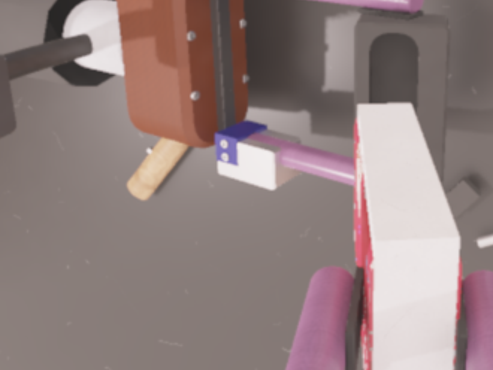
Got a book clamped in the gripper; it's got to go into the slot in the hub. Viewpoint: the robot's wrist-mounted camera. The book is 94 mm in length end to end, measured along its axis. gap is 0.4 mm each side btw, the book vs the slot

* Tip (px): (383, 179)
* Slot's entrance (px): (393, 98)
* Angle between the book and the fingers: 8°
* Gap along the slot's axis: 56.8 mm
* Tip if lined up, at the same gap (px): (386, 146)
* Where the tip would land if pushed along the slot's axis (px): (390, 125)
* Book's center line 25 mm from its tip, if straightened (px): (379, 211)
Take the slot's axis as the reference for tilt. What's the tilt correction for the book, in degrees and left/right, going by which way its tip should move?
8° right
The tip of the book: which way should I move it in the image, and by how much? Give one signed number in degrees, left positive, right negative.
-8°
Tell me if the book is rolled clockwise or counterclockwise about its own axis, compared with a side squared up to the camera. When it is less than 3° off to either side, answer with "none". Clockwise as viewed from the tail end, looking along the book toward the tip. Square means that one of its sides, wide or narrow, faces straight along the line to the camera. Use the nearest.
Clockwise
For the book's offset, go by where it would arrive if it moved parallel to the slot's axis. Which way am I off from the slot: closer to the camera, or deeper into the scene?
Deeper into the scene.
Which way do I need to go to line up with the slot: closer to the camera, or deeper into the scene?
Closer to the camera.
